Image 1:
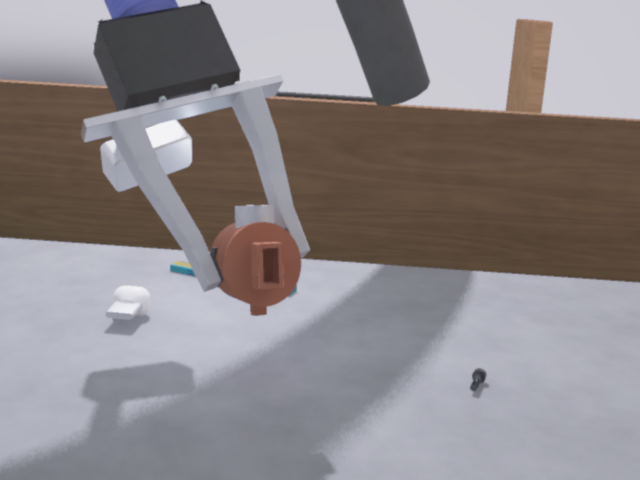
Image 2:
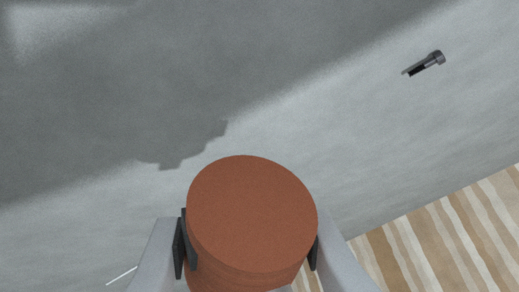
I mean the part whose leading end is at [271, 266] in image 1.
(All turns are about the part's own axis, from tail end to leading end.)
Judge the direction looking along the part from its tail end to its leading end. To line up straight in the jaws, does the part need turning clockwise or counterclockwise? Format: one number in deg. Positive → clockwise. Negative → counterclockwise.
14
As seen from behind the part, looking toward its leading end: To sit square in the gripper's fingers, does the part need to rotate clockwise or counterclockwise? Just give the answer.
Clockwise
